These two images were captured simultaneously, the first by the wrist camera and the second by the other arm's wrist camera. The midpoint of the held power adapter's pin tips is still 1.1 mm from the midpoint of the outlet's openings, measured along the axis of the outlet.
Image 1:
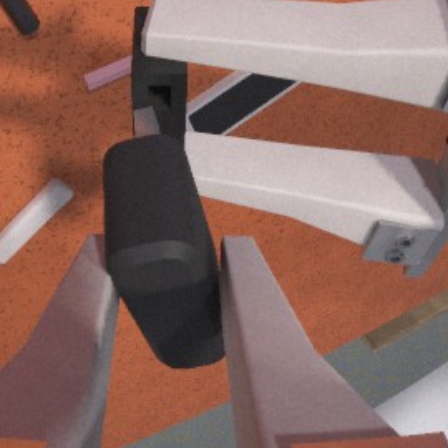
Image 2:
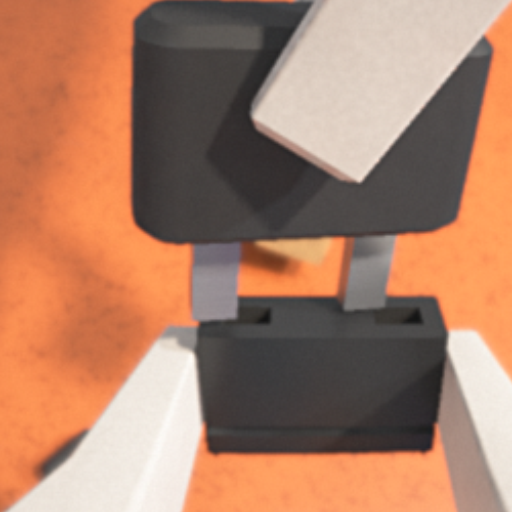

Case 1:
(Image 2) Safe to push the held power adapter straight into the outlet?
Not yet. Swing the held power adapter's tail end 5 degrees left and 4 degrees away from the camera, pivoting on its tip. Turn it 13 degrees clockwise, as seen from its tail end. Move the held power adapter 5.1 mm right. Then slide it straight in.
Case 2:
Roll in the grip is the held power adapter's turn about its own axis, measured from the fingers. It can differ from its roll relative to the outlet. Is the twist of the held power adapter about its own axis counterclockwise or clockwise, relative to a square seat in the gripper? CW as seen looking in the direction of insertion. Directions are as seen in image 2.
Counterclockwise
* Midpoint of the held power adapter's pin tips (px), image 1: (158, 152)
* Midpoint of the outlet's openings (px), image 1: (159, 133)
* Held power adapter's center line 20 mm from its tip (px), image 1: (165, 222)
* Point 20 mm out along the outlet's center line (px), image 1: (159, 208)
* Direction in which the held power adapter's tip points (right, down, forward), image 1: [-0.13, -0.71, 0.70]
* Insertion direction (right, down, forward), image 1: [-0.05, -0.76, 0.64]
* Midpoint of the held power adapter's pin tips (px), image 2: (287, 308)
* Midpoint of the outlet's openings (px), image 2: (322, 315)
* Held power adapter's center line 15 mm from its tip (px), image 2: (296, 219)
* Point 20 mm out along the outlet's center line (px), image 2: (326, 189)
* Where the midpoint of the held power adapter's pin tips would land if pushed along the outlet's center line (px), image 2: (287, 315)
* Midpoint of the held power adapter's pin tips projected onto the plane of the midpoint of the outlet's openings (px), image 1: (158, 148)
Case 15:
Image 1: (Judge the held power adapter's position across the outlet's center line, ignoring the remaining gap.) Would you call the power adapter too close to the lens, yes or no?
No
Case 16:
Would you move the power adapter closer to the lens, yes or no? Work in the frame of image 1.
Yes
